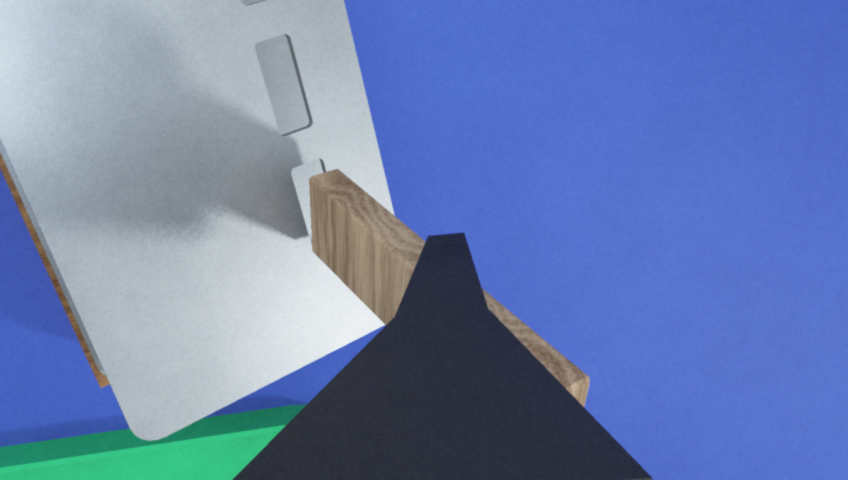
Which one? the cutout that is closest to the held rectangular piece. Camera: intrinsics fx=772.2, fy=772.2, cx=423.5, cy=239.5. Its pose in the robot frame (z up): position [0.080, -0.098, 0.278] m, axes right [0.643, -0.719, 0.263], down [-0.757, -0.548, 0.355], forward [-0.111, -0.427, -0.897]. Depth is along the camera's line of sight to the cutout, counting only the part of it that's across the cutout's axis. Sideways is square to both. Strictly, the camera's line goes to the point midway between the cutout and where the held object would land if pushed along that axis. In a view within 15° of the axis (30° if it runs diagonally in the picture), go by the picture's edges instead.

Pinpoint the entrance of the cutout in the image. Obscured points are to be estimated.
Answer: (318, 205)
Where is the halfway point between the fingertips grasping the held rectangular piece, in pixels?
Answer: (455, 322)
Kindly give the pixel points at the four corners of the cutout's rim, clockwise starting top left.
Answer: (289, 169), (322, 157), (344, 238), (313, 251)
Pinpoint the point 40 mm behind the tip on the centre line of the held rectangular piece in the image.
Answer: (400, 280)
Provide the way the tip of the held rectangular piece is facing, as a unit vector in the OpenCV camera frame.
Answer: [-0.58, -0.48, 0.66]
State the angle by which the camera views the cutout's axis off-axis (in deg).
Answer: 29°
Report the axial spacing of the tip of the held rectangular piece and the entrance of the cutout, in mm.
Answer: 8.2 mm
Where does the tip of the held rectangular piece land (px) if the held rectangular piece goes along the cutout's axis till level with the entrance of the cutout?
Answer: (312, 204)
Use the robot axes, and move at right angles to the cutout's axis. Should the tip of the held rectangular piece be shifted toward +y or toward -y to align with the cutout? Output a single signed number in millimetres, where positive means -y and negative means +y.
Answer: 1.7
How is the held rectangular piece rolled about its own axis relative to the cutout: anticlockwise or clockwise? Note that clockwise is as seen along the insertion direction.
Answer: clockwise
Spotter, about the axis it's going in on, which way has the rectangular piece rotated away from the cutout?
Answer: Clockwise
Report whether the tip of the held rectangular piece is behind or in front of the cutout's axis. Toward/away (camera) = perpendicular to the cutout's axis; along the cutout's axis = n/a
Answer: in front
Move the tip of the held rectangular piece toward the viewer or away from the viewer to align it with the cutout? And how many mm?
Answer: away, 1.8 mm
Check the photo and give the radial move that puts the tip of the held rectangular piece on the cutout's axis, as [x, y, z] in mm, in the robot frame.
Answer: [0.8, -1.7, -0.5]
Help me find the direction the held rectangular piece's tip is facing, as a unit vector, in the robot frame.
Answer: [-0.08, 0.40, -0.91]
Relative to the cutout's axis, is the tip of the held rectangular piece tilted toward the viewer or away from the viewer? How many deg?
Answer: toward, 12°
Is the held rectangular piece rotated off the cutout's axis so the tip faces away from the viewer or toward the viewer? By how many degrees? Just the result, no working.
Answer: toward, 12°
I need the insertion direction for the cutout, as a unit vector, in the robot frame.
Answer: [-0.25, 0.18, -0.95]
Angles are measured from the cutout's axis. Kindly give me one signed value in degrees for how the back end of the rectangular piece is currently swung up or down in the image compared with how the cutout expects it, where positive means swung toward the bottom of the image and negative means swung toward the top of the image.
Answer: +11°
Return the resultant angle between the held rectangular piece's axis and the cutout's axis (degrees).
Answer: 16°
